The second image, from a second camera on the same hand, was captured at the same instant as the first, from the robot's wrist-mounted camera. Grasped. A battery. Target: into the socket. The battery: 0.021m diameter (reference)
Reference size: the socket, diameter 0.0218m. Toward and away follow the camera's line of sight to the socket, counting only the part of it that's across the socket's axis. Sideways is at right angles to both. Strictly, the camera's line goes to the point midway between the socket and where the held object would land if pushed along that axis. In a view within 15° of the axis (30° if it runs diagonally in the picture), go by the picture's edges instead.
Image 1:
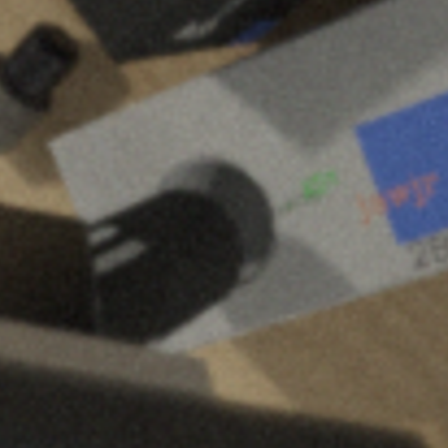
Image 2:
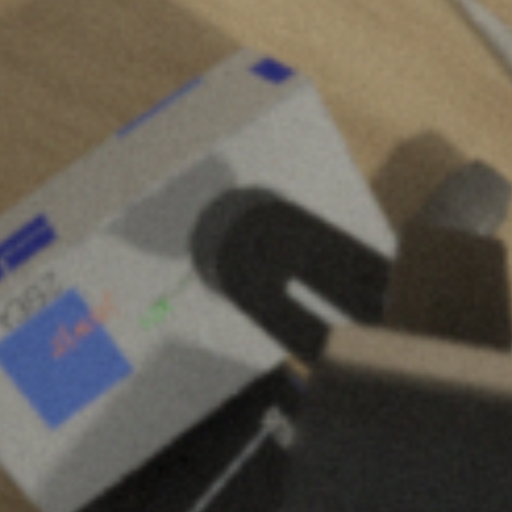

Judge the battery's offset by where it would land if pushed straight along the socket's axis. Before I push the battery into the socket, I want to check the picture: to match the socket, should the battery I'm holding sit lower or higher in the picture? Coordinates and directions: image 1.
higher
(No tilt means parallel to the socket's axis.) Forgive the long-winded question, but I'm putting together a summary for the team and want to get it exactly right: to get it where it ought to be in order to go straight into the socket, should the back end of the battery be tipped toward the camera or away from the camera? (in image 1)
Toward
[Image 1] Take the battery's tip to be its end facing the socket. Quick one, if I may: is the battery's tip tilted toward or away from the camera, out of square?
Toward
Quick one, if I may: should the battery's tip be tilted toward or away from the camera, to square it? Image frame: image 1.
Away
